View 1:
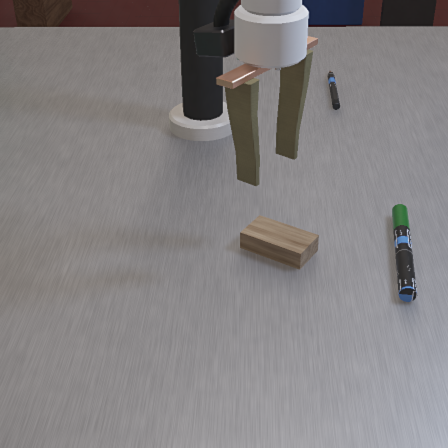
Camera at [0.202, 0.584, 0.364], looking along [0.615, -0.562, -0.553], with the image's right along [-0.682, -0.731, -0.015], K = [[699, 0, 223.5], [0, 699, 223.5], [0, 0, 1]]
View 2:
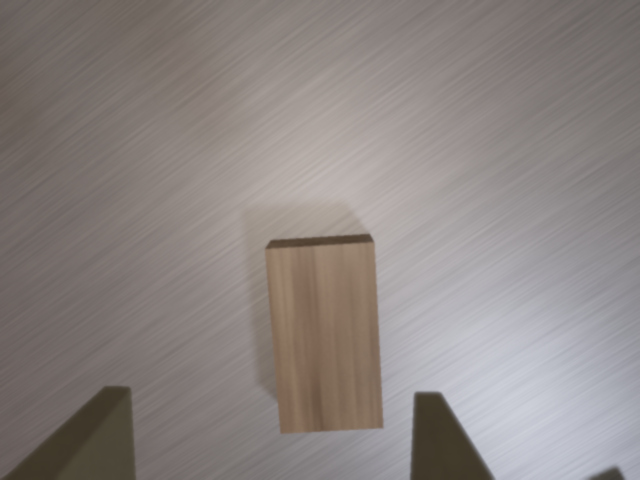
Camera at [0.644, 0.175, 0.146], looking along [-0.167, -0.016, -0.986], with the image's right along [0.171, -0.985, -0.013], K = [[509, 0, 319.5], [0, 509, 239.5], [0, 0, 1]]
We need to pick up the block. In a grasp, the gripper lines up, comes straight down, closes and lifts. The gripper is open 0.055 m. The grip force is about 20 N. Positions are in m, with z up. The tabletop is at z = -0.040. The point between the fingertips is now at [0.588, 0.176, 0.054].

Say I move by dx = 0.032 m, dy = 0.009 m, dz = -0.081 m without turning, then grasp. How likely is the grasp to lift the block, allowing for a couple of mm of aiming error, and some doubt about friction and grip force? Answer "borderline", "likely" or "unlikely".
unlikely

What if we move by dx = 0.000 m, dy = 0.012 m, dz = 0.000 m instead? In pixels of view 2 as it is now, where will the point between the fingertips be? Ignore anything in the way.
[211, 429]

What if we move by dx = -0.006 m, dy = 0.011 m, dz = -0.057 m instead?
[254, 349]
